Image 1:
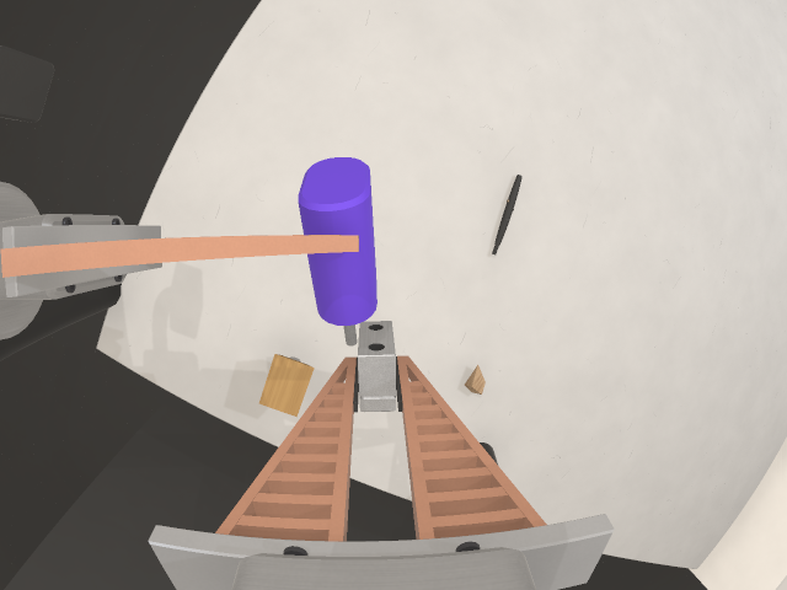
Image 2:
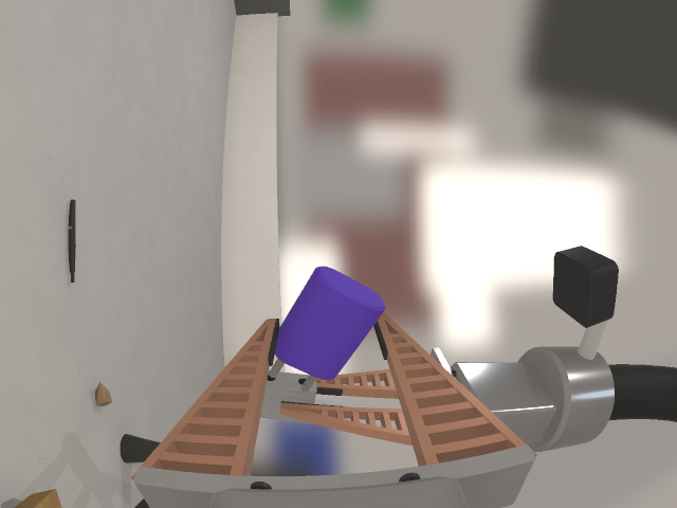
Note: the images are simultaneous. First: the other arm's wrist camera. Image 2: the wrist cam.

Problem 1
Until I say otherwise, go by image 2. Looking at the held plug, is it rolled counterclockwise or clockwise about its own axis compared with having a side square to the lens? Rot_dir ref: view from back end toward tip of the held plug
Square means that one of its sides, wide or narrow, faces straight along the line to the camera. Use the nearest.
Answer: Counterclockwise

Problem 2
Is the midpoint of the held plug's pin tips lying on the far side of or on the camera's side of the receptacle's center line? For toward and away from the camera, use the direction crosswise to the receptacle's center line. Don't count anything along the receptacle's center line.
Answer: Camera's side

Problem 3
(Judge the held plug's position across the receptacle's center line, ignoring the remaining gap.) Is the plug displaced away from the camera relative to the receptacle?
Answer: No

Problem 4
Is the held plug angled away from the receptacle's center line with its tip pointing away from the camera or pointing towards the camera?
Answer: Away

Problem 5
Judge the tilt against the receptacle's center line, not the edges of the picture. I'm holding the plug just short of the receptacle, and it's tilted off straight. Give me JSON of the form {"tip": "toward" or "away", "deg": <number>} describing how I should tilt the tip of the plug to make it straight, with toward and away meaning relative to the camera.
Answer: {"tip": "toward", "deg": 2}

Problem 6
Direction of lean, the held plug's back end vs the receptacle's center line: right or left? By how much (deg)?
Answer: 21° right
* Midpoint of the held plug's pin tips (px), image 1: (352, 325)
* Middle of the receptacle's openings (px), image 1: (376, 336)
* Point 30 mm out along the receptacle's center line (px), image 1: (374, 265)
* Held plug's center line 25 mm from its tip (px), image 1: (346, 276)
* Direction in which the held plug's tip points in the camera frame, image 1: [0.04, 0.75, 0.66]
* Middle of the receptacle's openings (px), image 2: (286, 379)
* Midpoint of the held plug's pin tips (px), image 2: (288, 382)
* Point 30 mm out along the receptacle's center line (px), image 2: (292, 334)
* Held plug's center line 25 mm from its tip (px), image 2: (310, 349)
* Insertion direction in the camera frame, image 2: [-0.15, 0.94, 0.31]
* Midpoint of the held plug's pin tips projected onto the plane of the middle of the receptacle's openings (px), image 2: (287, 390)
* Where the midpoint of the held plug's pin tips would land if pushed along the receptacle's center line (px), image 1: (352, 337)
